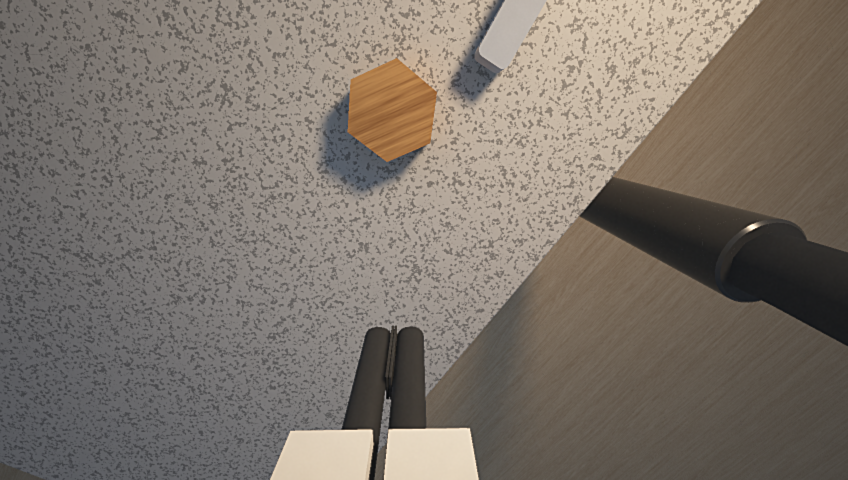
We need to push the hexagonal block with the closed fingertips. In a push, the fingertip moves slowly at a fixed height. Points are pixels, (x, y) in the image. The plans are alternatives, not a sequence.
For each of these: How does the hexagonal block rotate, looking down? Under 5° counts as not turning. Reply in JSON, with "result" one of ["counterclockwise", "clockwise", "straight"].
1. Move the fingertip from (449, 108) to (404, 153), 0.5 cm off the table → {"result": "clockwise"}
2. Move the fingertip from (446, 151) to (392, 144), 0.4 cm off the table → {"result": "clockwise"}
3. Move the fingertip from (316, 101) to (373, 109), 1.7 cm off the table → {"result": "straight"}
